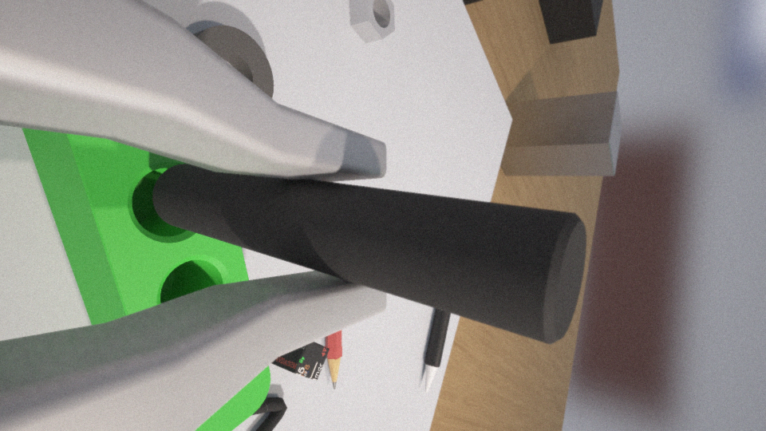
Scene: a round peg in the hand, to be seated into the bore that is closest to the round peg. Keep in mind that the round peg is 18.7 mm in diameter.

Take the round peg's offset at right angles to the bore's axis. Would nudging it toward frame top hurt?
Yes
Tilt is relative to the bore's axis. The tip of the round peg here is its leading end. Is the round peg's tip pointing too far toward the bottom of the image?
No
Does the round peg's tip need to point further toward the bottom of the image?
Yes
